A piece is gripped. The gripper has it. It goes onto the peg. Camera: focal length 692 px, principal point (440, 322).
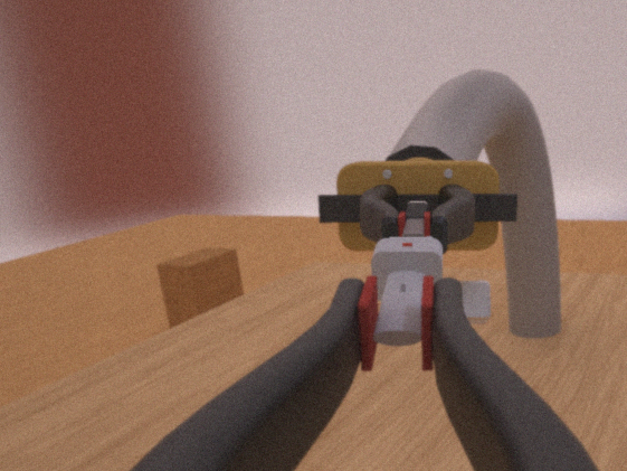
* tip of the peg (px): (413, 236)
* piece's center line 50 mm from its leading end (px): (402, 306)
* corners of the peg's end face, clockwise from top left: (402, 233), (423, 233), (423, 238), (402, 238)
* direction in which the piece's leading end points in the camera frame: [0.01, -0.38, 0.93]
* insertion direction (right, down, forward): [-0.02, -0.25, 0.97]

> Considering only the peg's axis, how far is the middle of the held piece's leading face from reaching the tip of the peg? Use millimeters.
Can't tell exactly from nearly end-on: about 21 to 46 mm. A side view would help.
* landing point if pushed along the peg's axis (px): (413, 236)
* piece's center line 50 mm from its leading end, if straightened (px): (407, 278)

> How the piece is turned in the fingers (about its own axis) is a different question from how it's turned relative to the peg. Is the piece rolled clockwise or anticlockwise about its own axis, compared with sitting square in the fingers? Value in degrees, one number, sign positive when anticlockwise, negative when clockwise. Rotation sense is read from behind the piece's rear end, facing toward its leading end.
0

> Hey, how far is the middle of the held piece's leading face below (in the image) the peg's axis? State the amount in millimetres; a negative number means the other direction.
0

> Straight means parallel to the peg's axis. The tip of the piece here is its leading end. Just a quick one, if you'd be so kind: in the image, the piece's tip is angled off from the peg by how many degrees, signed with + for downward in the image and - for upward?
-8°

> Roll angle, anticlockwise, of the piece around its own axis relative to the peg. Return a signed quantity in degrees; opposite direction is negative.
0

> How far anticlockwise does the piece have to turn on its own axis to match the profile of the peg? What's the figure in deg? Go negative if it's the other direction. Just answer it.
0

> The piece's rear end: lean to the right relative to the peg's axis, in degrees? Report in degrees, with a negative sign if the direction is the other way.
-1
